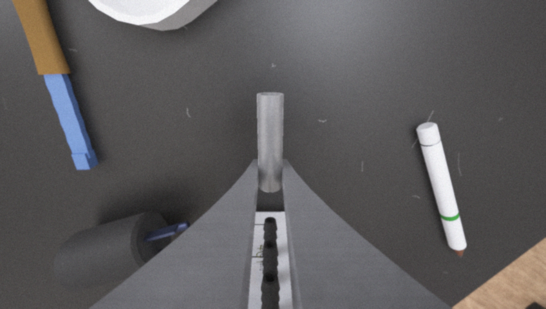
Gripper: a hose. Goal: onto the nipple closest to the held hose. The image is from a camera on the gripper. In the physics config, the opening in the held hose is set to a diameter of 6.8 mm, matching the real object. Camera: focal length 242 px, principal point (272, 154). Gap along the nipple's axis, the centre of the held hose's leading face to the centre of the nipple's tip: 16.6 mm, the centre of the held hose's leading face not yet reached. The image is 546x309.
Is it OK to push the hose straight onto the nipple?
Yes. It's lined up and straight, so push it straight on.
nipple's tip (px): (270, 220)
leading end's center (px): (270, 186)
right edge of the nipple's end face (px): (276, 220)
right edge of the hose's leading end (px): (281, 186)
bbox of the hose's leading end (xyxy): [258, 181, 281, 192]
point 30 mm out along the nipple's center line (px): (270, 156)
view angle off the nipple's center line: 53°
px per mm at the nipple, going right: 2.3
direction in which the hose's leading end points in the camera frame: [0.00, 0.93, 0.37]
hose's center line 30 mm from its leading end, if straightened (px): (270, 114)
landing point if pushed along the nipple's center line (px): (270, 220)
